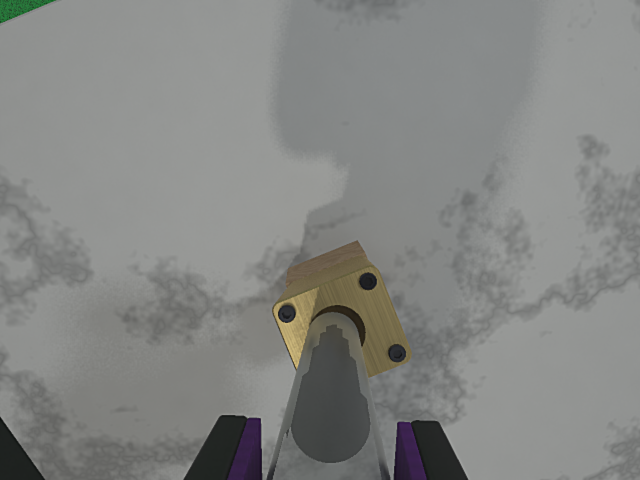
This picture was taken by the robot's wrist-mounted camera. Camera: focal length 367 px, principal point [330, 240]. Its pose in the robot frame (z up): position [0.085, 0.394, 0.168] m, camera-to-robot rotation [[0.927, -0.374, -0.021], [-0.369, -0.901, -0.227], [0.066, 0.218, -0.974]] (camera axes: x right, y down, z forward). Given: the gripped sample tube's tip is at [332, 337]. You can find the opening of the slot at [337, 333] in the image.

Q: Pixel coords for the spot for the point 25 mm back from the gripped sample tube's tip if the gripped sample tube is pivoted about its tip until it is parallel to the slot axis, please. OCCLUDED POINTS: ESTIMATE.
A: [332, 361]

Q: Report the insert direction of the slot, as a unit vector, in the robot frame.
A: [0.00, -0.20, -0.98]

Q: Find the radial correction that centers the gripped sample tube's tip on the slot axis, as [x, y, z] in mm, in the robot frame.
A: [2.0, 0.4, -0.1]

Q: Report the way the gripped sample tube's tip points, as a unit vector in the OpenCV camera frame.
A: [0.01, -0.03, 1.00]

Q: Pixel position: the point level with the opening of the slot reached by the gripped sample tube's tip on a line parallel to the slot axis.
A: [332, 336]

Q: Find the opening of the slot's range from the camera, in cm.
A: 14.5 cm

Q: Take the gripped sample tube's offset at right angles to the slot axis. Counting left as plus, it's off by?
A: 1.7 mm

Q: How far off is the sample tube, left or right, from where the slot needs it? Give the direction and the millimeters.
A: 1.7 mm left

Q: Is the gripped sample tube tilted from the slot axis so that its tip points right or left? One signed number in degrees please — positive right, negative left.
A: 0.3

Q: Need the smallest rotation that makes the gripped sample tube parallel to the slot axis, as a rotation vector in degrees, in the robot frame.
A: [0, 0, 0]

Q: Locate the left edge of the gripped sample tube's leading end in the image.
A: [309, 337]

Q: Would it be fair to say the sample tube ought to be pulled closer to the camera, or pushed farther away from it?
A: pulled
